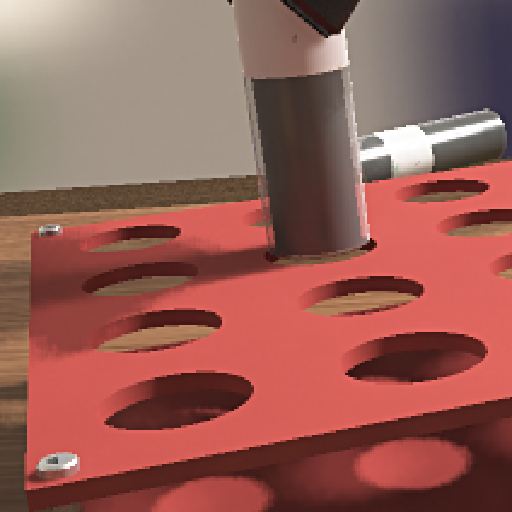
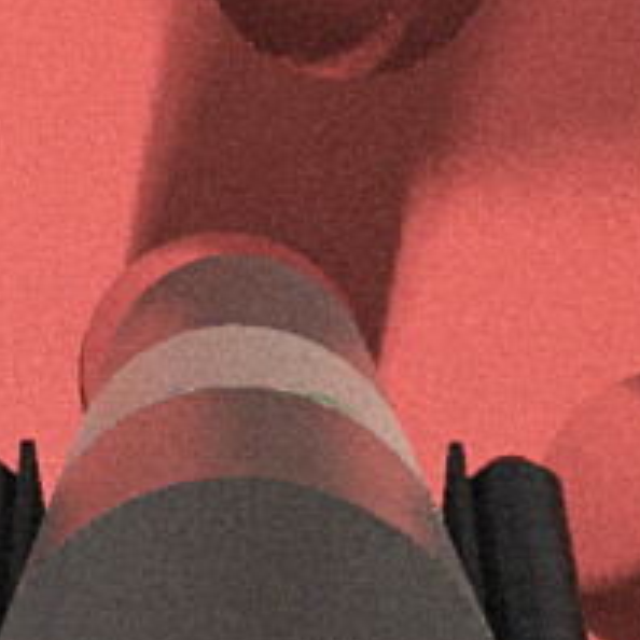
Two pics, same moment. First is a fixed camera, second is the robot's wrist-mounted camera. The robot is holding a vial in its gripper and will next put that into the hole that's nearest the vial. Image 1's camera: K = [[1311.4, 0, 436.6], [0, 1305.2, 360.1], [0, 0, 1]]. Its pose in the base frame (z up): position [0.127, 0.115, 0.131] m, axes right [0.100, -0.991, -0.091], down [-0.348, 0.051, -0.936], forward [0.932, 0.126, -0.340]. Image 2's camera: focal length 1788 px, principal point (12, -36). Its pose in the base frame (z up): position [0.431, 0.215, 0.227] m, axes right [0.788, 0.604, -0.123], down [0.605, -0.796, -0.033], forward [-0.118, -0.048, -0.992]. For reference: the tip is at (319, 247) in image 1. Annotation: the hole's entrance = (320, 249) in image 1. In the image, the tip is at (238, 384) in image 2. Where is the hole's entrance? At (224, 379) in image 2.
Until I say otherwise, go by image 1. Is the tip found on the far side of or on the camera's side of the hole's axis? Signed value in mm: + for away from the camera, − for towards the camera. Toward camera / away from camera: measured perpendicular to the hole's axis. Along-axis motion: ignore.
+1.4
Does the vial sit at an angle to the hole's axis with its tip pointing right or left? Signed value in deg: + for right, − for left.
0
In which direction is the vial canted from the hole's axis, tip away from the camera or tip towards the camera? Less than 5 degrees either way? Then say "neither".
neither
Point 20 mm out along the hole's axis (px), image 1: (311, 173)
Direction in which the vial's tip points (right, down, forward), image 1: [0.10, 0.94, 0.34]
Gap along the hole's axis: 0.2 mm
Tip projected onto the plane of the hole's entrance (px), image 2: (238, 383)
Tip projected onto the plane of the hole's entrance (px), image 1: (319, 248)
